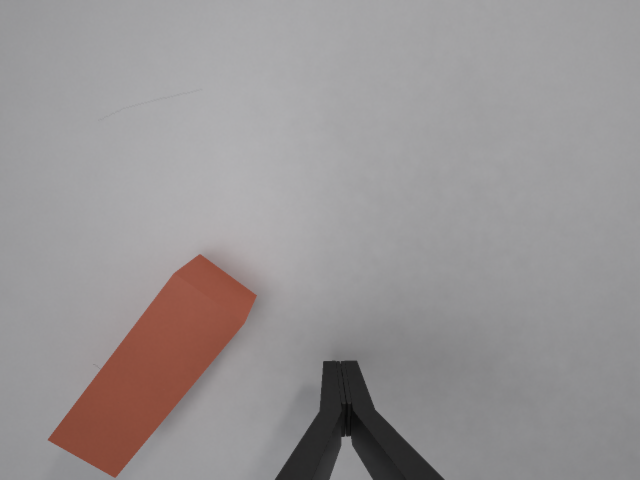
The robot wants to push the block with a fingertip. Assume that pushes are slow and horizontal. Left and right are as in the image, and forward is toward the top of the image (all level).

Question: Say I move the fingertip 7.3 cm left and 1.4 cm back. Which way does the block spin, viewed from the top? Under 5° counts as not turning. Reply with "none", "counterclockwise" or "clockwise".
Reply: clockwise

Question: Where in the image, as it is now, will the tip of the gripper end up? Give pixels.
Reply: [148, 409]

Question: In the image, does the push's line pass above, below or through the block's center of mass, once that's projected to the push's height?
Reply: Below it

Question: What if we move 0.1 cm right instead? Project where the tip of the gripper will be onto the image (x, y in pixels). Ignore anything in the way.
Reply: [341, 375]

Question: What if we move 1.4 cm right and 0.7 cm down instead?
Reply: [373, 363]

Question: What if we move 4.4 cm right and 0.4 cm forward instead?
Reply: [456, 365]

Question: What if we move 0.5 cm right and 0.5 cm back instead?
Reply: [352, 387]

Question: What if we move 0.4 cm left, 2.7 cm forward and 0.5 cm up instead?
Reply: [331, 316]

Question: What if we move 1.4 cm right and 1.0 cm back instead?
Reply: [376, 397]
